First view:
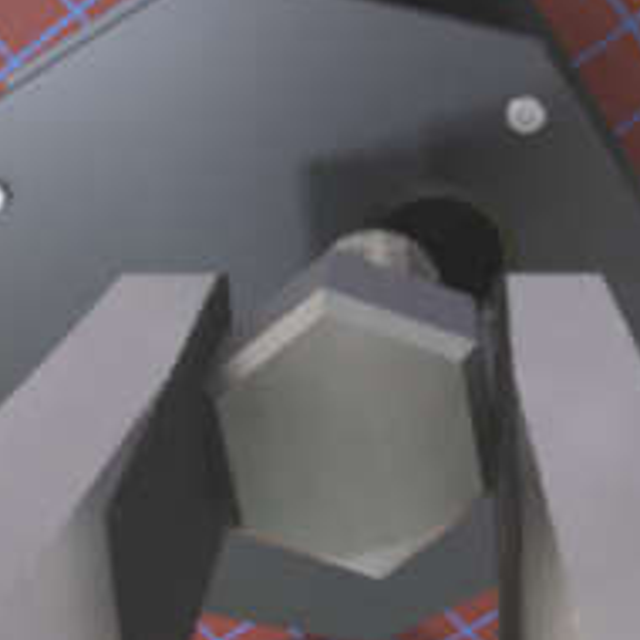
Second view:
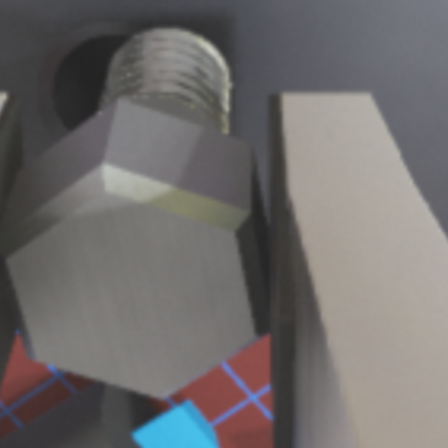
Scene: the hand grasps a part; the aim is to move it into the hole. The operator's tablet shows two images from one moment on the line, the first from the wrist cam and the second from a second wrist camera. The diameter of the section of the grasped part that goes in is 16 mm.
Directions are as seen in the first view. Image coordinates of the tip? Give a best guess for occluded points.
[376, 289]

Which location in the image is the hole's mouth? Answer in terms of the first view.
[437, 260]

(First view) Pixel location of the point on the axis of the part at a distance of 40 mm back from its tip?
[352, 432]

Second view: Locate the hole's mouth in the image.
[114, 96]

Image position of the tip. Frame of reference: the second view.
[169, 80]

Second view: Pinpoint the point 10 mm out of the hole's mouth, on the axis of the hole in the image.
[105, 125]

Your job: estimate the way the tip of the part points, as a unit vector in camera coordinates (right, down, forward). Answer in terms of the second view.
[0.02, -0.44, 0.90]

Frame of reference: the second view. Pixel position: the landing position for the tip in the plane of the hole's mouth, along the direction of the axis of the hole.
[170, 74]

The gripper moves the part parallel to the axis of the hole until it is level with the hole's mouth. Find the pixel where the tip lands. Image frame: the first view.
[377, 282]

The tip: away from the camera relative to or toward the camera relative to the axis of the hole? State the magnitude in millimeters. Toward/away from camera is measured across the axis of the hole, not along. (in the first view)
Away, 3.8 mm

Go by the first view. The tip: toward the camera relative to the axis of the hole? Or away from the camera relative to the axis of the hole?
Away

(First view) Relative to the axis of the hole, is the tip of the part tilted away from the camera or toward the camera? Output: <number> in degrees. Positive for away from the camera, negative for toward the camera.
9

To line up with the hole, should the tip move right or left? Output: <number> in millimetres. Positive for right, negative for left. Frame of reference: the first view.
7.0

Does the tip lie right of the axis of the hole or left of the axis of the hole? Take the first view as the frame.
Left
